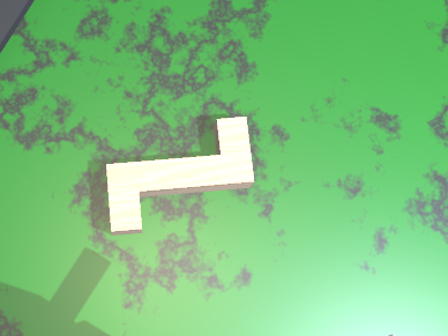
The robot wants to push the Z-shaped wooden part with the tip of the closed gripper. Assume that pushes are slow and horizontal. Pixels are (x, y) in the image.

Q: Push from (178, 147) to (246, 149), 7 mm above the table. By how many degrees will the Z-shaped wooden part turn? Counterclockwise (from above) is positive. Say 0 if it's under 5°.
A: -17
